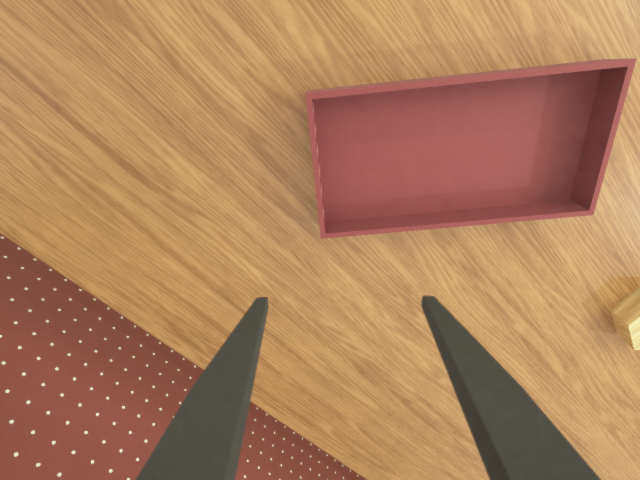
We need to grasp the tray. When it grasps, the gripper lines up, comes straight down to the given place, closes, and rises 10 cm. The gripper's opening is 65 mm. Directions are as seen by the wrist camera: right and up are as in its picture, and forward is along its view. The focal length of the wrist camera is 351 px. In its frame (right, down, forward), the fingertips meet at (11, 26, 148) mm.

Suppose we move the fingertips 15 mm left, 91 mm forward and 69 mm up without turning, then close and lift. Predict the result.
The fingers miss it, and close on air.
